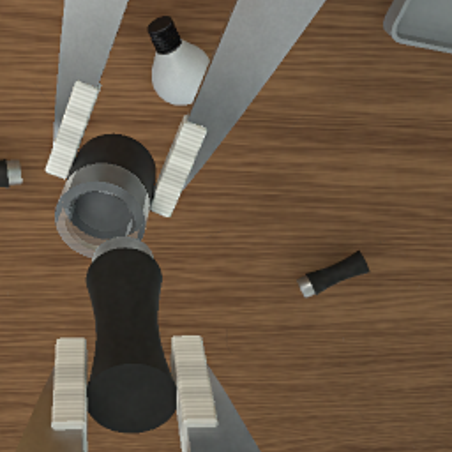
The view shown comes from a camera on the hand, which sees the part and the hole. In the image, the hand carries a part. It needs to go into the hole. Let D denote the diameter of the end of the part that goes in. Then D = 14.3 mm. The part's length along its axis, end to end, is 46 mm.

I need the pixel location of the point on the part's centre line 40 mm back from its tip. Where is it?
[130, 378]
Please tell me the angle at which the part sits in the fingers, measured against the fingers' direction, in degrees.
0 degrees
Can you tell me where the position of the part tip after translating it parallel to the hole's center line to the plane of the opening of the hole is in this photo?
[124, 253]
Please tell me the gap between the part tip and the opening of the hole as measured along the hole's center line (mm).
4 mm
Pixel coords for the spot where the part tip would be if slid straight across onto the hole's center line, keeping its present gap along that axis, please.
[97, 230]
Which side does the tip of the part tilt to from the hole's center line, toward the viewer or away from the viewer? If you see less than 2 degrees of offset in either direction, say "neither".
Away
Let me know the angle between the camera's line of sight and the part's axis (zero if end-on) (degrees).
33 degrees
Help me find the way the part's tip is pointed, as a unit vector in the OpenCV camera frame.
[0.03, -0.54, 0.84]
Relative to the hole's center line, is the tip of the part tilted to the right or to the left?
Left
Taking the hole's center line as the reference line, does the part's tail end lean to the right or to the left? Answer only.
Right
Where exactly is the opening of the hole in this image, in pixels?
[99, 221]
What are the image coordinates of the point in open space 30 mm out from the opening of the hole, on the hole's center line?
[75, 302]
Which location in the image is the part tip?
[122, 261]
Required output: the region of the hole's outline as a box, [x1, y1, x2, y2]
[68, 194, 131, 248]
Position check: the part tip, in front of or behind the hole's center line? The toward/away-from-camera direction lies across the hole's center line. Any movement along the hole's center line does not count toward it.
Behind
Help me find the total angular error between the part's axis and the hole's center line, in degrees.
10 degrees
